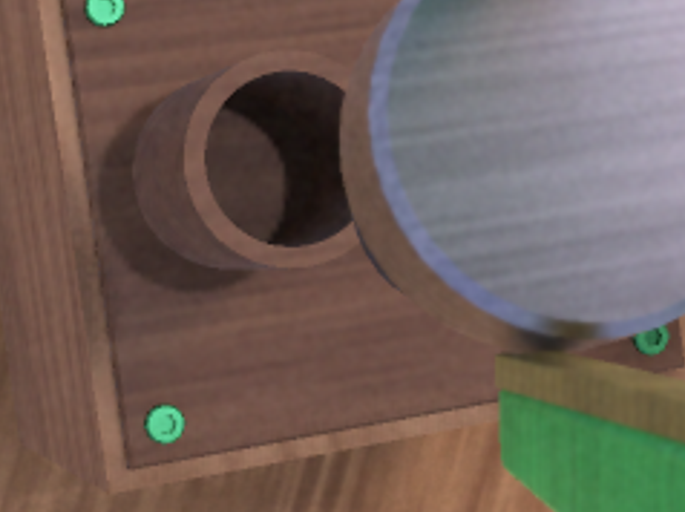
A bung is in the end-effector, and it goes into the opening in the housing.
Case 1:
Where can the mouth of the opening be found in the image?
(291, 158)

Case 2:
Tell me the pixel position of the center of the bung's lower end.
(465, 197)

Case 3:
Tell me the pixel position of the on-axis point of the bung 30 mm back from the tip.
(577, 124)

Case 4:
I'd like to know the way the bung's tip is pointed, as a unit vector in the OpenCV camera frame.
[-0.25, 0.19, 0.95]

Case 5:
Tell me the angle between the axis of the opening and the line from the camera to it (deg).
15 degrees

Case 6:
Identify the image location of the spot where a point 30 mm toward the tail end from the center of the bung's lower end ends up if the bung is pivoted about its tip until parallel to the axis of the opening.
(609, 182)

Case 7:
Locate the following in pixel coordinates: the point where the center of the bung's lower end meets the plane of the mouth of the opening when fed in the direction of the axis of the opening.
(221, 223)

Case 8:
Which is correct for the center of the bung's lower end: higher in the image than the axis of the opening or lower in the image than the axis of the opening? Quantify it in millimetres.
lower, 8.0 mm

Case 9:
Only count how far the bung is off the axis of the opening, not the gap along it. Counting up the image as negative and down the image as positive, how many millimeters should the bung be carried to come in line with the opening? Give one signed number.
-8.0 mm

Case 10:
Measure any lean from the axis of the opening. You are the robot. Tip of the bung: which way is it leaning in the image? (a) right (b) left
a

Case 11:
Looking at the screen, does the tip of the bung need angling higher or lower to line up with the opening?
Higher

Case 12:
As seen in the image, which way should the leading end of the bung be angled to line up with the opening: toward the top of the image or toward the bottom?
top

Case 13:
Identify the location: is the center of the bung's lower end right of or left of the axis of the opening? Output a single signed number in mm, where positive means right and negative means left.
-8.7
